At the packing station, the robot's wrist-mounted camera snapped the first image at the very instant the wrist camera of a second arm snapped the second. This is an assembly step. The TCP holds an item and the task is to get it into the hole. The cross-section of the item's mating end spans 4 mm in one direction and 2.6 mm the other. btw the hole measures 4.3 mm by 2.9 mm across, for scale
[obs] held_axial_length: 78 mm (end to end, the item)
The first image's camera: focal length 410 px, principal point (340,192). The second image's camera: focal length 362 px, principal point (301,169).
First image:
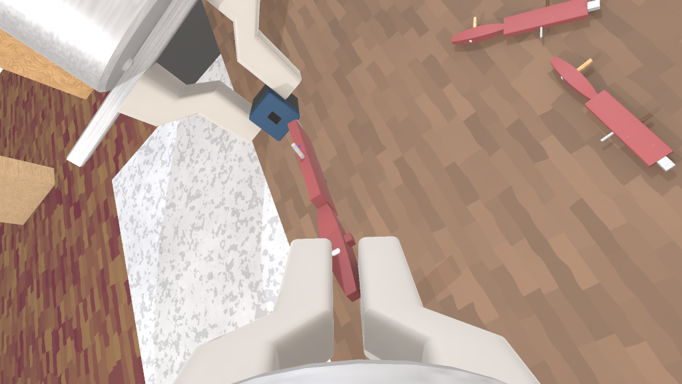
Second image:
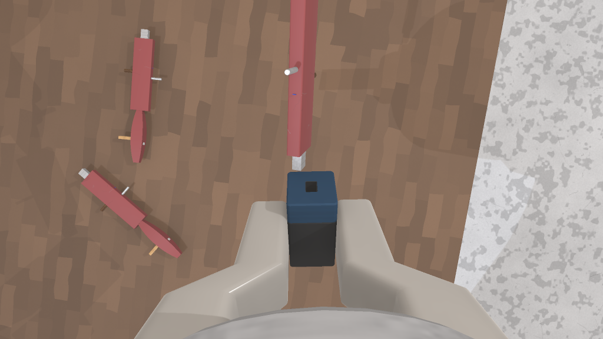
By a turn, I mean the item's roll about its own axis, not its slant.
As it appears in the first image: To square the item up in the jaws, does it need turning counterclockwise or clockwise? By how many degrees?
clockwise, 27°
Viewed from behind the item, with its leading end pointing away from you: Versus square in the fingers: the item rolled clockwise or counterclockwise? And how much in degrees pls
counterclockwise, 27°
